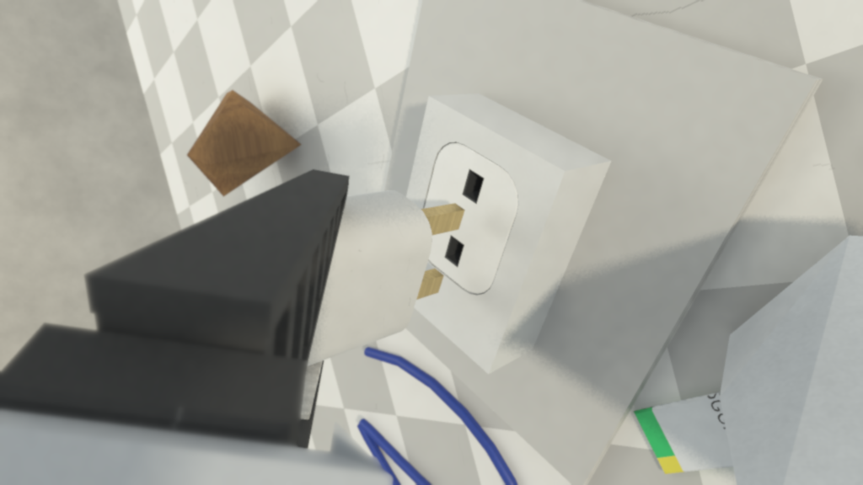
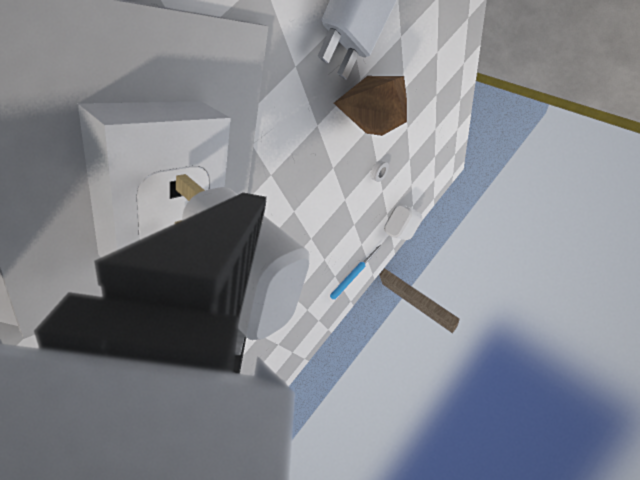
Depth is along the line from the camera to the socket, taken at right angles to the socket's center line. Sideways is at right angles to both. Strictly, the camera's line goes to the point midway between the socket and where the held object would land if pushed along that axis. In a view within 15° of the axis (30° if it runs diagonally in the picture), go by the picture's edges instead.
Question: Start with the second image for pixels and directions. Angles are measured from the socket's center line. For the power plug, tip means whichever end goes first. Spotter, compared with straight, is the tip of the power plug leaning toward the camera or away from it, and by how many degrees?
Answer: Toward the camera, 2°

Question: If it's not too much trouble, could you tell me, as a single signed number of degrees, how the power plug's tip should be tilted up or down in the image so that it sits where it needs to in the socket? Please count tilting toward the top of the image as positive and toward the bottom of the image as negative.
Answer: -2°

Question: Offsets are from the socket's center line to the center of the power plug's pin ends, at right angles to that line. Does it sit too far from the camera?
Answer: No.

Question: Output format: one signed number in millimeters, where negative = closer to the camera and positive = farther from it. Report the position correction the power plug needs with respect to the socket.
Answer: 7

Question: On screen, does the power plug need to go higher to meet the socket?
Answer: No
